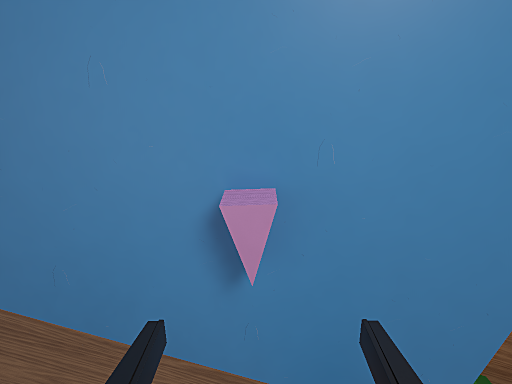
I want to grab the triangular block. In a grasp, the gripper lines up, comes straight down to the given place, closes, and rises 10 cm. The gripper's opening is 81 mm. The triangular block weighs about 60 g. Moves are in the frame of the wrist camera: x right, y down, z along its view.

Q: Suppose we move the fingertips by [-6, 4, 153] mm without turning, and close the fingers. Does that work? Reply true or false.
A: true

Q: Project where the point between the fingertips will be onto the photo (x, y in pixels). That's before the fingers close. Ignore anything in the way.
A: [252, 259]

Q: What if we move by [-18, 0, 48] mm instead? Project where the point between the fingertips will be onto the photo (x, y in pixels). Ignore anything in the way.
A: [228, 293]

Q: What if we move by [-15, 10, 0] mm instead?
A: [227, 355]

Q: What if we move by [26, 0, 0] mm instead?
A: [324, 330]
